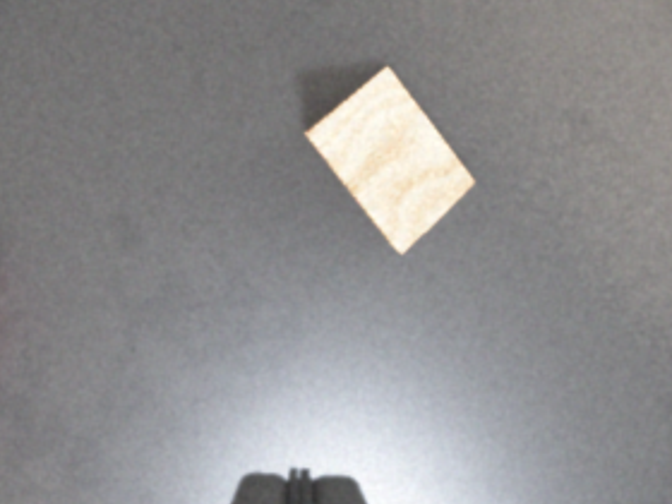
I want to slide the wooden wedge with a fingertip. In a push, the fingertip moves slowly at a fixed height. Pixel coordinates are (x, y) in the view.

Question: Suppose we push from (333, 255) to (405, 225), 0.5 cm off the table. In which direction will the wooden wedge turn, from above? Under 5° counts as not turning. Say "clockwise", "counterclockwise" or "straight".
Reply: counterclockwise
